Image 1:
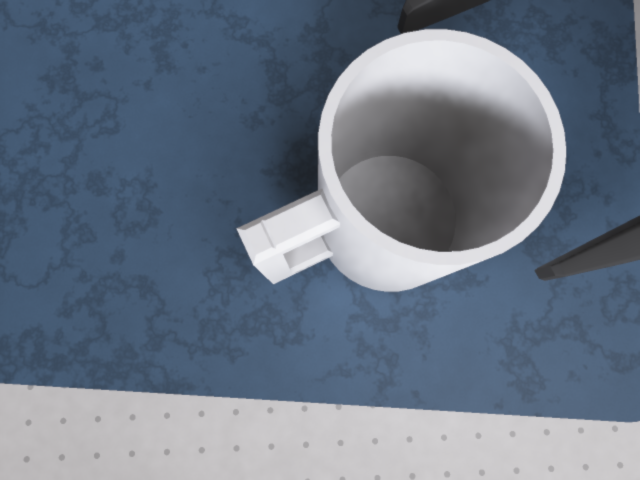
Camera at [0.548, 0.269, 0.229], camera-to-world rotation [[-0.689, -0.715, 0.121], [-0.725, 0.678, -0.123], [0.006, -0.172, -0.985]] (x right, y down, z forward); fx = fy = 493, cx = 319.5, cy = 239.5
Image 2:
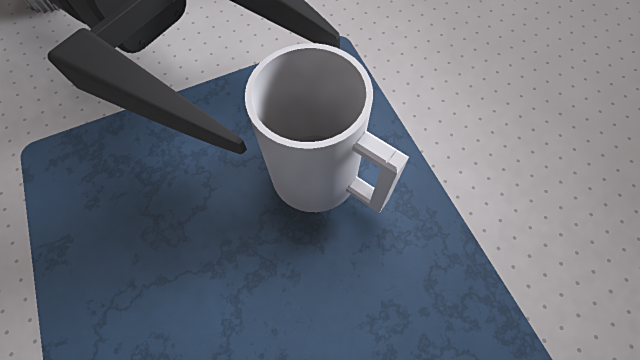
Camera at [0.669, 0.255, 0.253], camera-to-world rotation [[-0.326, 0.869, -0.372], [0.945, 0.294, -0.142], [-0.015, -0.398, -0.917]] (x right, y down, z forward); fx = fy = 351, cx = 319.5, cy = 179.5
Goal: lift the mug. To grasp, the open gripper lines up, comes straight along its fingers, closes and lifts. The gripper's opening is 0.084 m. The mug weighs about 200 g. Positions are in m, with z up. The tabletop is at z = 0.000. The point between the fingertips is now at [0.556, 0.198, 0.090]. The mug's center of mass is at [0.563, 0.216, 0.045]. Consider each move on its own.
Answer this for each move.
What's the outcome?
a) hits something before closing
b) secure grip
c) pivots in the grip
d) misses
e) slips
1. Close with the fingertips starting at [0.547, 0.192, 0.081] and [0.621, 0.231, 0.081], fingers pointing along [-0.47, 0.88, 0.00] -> a
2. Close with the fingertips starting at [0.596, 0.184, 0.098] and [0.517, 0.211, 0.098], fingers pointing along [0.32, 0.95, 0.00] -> b
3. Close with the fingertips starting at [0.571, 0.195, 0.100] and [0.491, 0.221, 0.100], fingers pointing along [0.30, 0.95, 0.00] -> a
